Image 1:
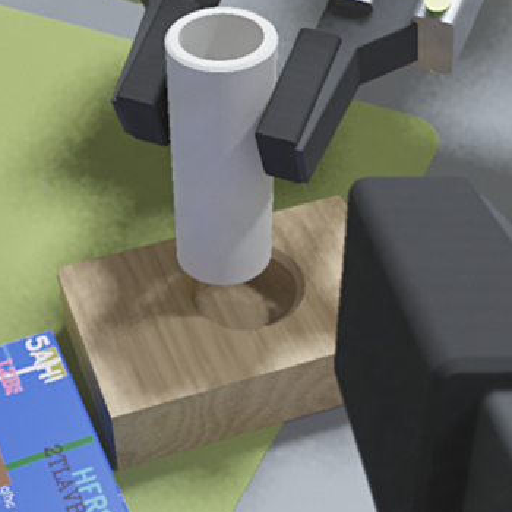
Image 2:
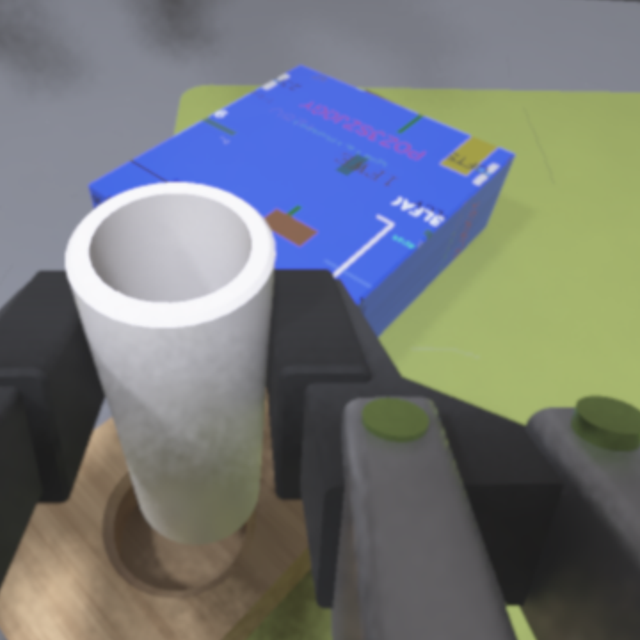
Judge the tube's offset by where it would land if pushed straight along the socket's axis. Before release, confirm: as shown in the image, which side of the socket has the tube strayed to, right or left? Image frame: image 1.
Left
